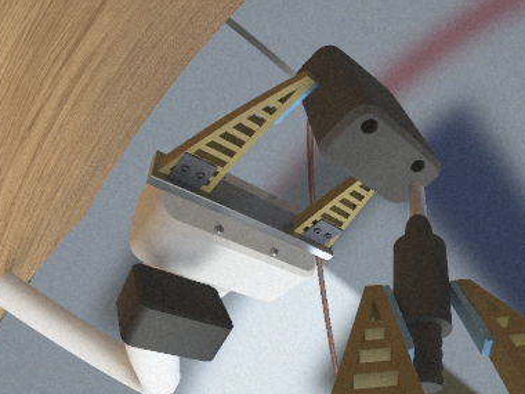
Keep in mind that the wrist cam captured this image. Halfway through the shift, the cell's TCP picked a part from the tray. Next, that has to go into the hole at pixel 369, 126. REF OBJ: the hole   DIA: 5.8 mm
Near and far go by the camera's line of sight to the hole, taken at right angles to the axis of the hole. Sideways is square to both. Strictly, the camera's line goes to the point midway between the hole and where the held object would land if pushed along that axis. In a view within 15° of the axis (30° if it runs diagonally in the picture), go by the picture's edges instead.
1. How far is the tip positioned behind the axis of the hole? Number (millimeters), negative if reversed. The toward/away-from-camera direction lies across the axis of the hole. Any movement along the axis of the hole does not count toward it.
15
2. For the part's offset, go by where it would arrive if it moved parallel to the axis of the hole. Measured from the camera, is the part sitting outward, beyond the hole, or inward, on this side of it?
Outward
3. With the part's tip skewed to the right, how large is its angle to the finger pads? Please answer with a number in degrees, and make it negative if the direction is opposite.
10
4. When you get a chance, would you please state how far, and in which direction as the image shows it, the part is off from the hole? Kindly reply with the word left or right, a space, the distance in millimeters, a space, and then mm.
right 4 mm
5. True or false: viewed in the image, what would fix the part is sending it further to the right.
False
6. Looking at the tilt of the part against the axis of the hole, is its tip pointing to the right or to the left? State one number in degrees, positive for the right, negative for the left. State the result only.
16
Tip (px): [415, 182]
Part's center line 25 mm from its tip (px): [419, 243]
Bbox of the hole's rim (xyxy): [361, 119, 377, 133]
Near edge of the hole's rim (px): [365, 120]
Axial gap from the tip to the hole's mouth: 19 mm
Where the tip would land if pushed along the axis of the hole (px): [396, 149]
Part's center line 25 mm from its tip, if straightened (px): [444, 239]
